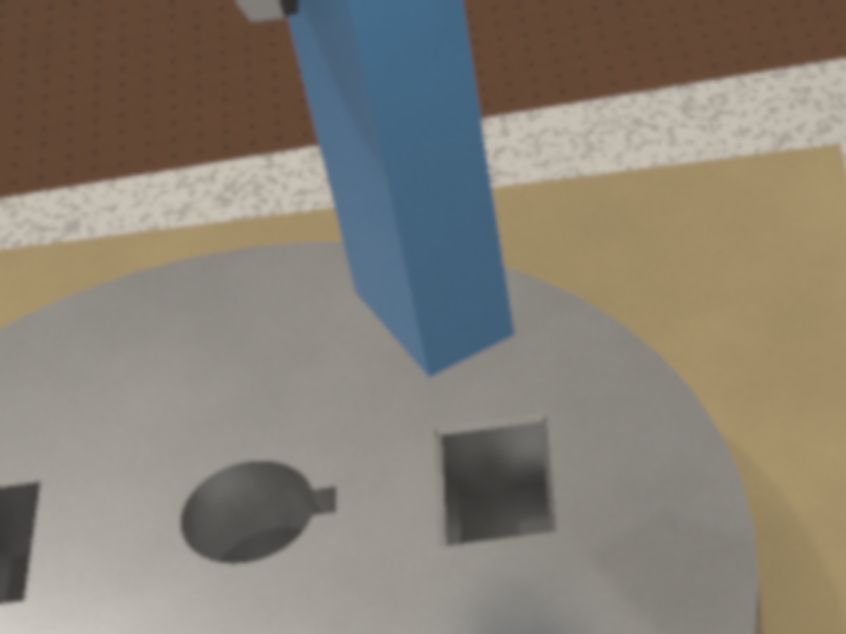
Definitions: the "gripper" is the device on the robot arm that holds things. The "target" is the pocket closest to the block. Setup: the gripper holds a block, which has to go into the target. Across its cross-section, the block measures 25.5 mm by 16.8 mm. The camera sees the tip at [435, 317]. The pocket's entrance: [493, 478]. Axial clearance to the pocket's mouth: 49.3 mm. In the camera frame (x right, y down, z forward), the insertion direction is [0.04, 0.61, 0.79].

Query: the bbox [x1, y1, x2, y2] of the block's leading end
[363, 261, 508, 376]
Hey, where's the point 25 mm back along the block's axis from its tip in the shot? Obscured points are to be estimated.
[412, 205]
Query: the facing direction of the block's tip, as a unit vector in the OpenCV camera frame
[0.00, 0.61, 0.79]
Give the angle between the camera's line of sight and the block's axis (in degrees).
46.8
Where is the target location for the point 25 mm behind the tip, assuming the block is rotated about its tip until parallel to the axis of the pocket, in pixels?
[405, 205]
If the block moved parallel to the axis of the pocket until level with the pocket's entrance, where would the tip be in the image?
[483, 501]
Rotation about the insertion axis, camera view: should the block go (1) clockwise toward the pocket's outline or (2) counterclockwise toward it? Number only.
1
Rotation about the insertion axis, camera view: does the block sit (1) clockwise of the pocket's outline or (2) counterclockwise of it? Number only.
2
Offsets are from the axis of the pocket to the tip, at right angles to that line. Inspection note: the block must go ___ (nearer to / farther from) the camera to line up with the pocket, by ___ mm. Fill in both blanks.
Farther from, 5.2 mm
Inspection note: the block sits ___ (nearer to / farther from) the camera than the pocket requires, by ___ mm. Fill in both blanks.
Nearer to, 5.2 mm
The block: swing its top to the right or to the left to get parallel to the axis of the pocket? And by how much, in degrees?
2.4 degrees left
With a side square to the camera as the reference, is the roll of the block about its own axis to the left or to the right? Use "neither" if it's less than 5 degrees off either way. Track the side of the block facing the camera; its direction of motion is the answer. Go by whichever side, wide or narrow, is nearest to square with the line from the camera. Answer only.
right
